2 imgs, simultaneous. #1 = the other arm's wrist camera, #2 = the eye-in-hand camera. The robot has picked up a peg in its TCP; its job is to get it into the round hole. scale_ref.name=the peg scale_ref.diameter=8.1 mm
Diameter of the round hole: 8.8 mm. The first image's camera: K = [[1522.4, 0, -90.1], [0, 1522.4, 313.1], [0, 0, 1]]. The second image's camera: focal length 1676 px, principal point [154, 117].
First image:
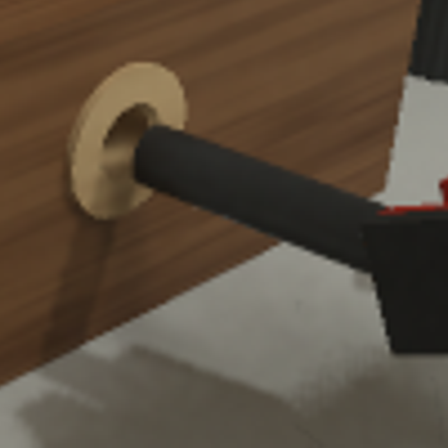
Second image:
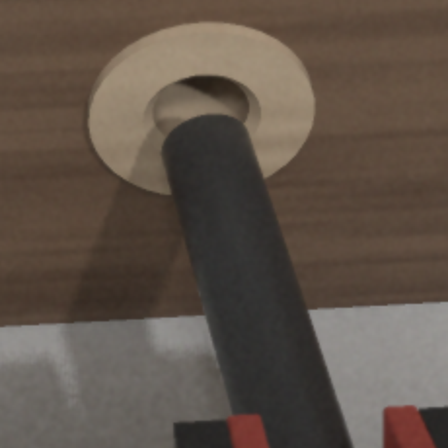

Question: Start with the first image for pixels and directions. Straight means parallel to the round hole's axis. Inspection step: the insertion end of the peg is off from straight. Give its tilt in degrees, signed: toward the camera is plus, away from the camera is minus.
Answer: 6°

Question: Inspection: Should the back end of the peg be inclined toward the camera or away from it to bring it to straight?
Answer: The back end should be inclined 6° toward the camera.

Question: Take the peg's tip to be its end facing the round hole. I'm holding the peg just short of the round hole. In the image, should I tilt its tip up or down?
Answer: Up
